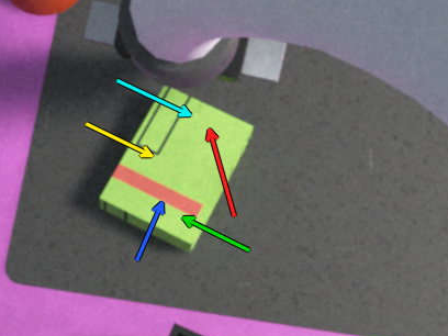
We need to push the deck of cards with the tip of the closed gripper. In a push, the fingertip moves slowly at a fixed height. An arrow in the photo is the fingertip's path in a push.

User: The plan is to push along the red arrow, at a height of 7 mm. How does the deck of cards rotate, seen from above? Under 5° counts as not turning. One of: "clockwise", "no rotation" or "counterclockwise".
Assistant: counterclockwise
